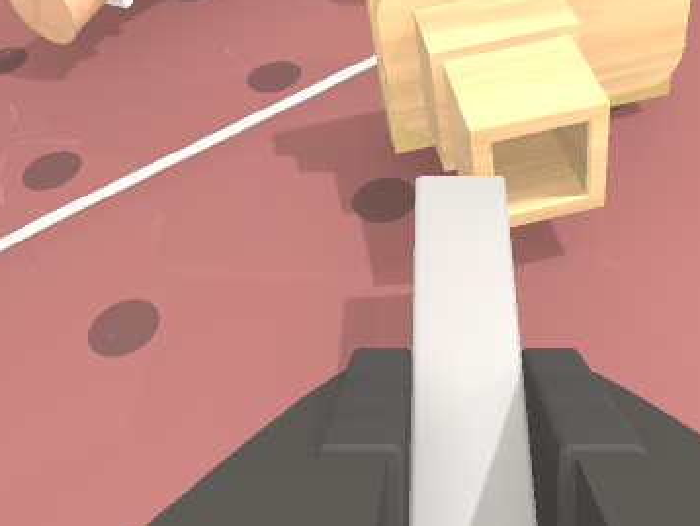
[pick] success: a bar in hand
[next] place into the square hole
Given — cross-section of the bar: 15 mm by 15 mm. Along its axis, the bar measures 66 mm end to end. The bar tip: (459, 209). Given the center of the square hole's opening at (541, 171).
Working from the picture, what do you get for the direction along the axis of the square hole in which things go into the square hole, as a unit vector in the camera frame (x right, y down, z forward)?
[-0.21, -0.69, 0.69]
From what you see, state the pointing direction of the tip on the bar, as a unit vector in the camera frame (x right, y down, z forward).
[0.00, -0.72, 0.70]
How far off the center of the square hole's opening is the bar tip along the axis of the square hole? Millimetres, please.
1.8 mm
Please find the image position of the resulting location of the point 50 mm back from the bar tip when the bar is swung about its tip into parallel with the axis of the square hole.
(547, 462)
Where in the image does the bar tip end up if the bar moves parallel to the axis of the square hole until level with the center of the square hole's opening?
(457, 202)
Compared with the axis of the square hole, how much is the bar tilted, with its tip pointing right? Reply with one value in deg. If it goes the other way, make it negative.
12
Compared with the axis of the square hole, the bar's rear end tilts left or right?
left
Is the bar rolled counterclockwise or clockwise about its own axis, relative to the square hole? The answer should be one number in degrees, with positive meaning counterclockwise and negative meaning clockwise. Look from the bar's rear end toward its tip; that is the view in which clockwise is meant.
-6
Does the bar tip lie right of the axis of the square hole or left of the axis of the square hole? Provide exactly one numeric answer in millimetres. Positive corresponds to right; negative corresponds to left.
-15.4
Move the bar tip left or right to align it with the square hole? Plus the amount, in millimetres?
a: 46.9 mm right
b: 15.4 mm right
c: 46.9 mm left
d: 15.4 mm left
b
